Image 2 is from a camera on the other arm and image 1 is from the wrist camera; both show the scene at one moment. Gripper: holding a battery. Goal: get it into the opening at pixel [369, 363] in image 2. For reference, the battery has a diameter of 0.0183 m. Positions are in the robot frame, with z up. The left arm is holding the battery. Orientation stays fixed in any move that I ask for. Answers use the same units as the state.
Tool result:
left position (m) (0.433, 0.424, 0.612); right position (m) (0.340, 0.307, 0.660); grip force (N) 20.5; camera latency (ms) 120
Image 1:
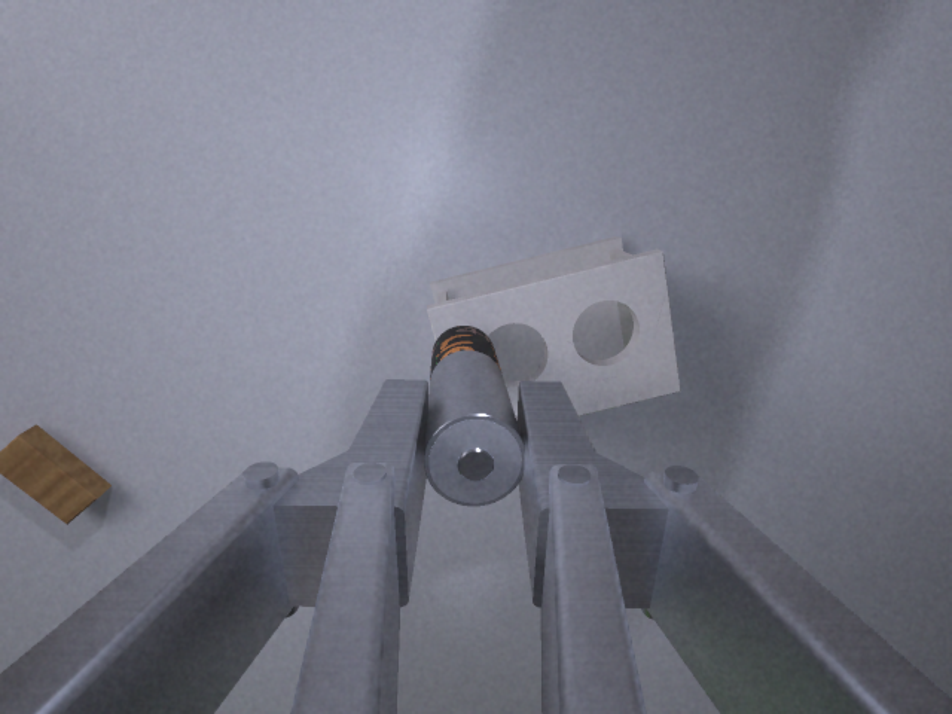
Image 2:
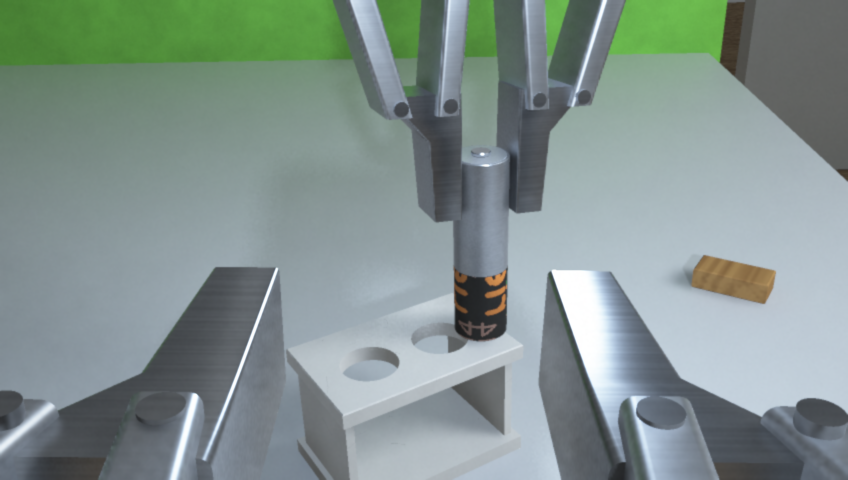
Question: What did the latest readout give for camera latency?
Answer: 120 ms
